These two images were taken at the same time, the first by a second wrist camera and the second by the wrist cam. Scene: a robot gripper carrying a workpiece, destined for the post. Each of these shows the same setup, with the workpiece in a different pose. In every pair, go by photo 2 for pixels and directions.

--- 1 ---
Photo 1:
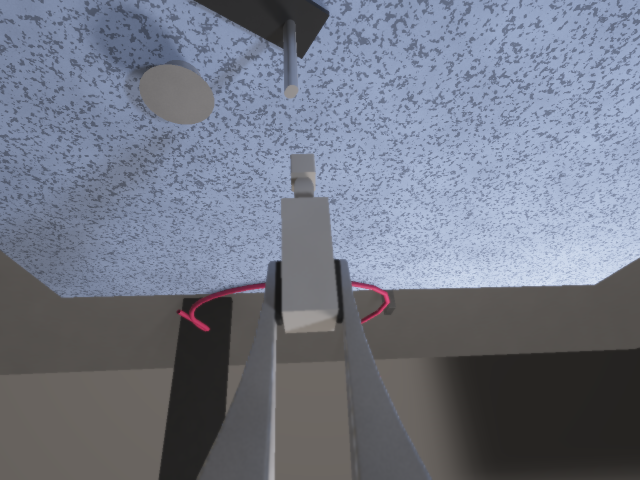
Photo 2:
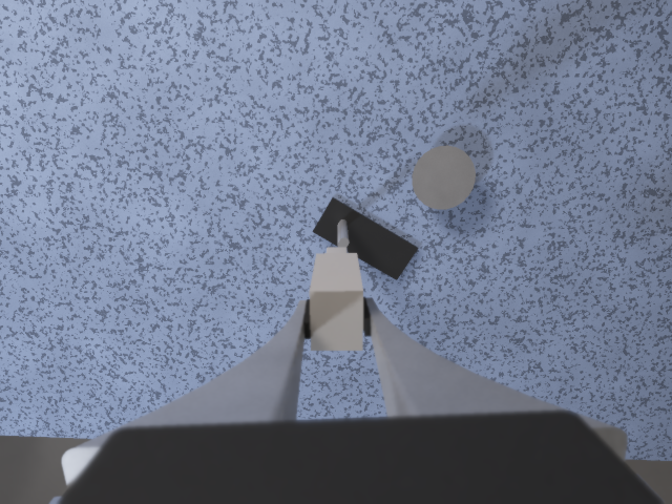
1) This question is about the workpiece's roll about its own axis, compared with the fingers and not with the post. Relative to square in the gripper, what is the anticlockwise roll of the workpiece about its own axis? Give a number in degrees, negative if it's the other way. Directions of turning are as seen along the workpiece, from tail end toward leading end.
-1

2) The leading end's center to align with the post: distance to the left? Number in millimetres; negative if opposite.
-3.7

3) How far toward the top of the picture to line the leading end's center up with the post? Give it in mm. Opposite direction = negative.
-3.4

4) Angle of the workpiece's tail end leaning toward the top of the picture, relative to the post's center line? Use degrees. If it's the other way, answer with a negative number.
0

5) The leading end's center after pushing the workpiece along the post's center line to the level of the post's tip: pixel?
[337, 238]

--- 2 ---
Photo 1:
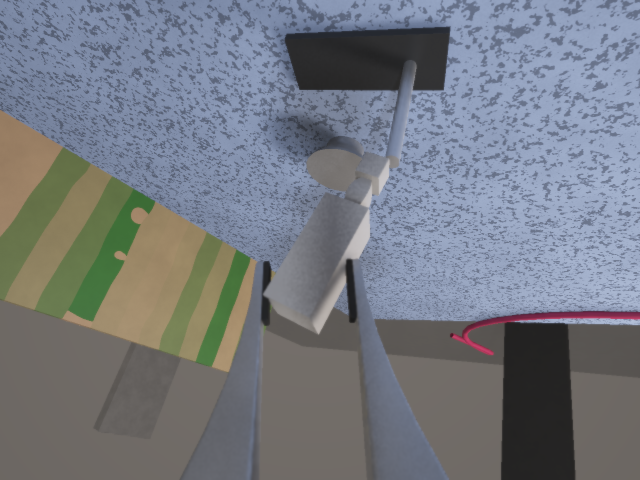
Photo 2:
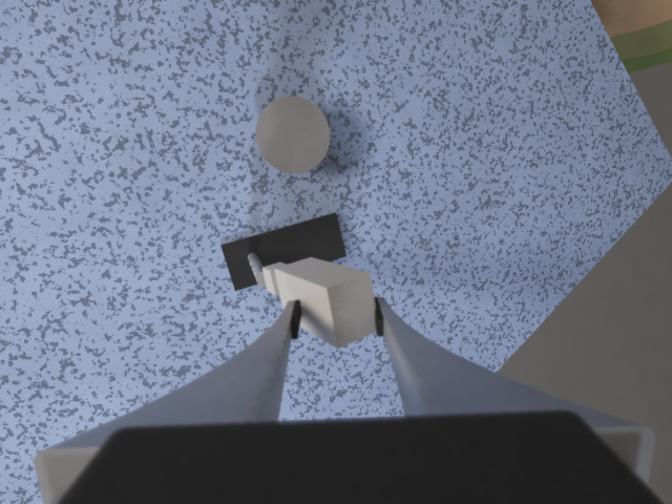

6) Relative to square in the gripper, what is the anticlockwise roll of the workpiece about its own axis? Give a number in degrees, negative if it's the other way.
+9

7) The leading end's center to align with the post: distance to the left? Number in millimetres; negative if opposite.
+5.1

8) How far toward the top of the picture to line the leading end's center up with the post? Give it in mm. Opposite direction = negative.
-1.5

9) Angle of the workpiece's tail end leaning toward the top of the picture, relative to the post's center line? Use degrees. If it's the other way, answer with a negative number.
+2

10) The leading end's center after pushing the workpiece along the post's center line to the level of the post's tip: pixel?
[273, 275]

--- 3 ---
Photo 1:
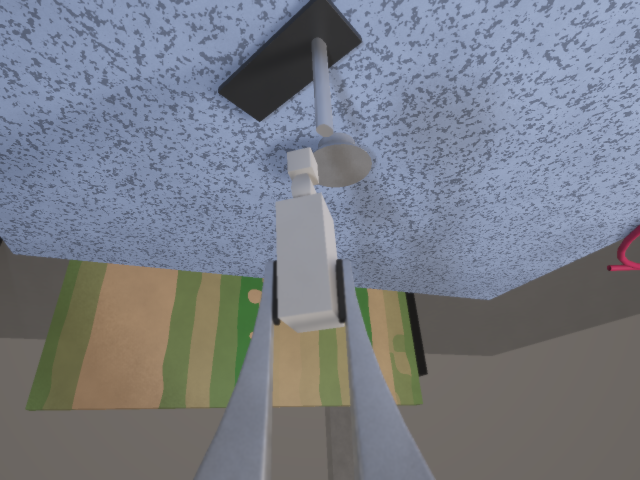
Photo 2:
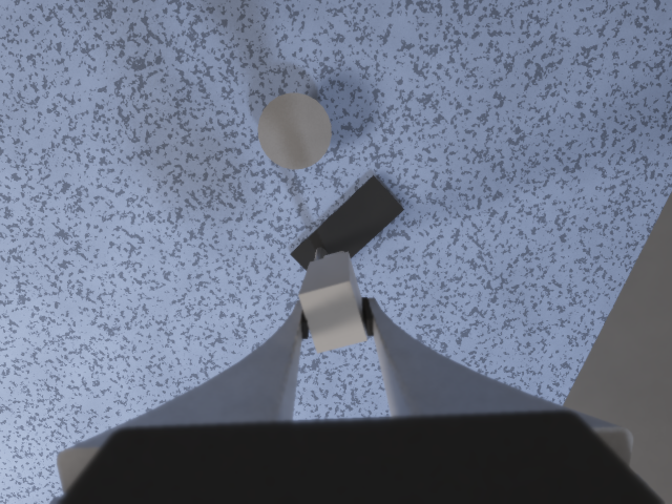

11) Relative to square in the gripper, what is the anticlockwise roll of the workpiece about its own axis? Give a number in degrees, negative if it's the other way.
+14

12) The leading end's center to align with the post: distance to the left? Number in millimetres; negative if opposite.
+8.7

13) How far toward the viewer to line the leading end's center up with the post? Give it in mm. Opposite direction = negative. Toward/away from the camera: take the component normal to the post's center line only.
-8.7

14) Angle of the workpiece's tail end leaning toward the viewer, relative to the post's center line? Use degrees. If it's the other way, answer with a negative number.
0

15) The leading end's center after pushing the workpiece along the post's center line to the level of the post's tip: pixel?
[336, 261]
